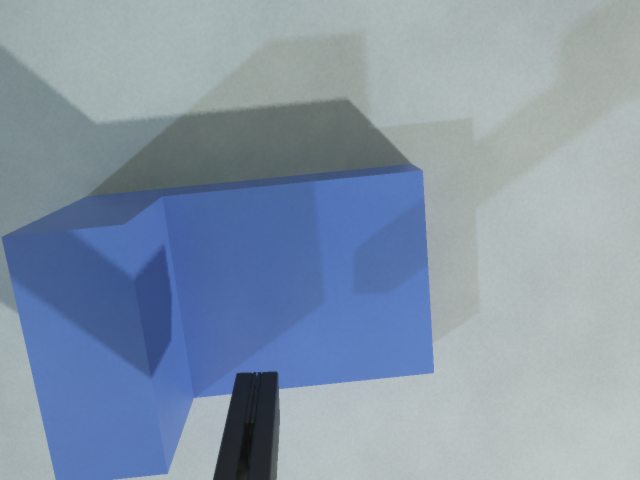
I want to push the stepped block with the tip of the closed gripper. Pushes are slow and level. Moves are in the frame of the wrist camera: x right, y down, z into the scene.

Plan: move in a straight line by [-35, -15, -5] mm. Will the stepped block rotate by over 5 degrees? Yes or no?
Yes

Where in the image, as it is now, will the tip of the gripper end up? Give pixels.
[78, 326]
